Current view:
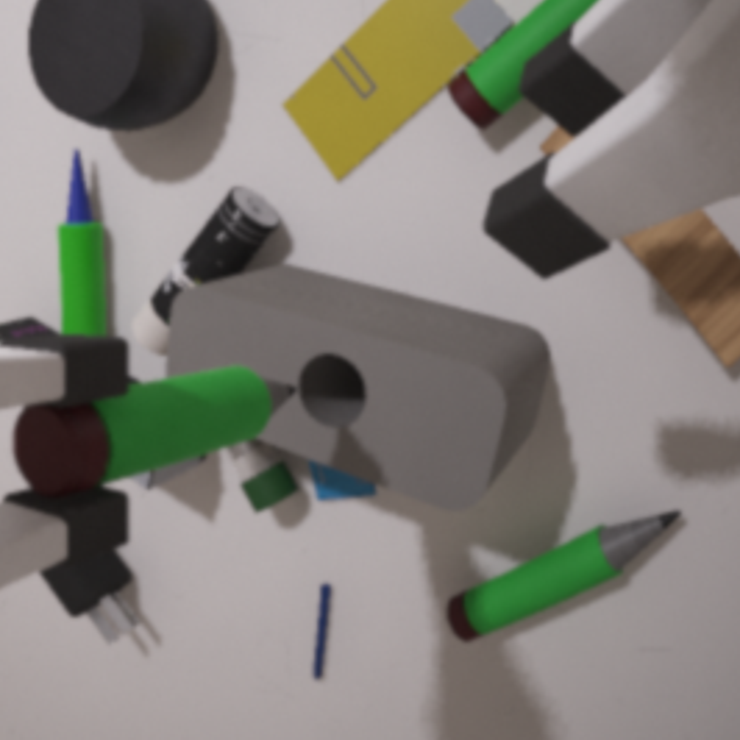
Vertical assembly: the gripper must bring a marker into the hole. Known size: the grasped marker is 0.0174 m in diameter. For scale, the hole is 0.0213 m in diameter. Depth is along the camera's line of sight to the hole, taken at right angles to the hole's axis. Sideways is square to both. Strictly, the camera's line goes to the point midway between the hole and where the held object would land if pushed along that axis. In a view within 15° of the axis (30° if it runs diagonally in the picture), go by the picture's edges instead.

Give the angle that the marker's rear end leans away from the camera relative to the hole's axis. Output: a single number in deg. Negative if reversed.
-4
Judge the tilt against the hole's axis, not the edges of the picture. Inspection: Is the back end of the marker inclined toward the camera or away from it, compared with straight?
The back end is inclined 4° toward the camera.
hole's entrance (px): (331, 391)
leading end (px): (293, 389)
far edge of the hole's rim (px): (303, 406)
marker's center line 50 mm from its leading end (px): (170, 420)
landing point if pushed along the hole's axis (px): (330, 370)
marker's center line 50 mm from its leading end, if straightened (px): (169, 450)
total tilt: 7°
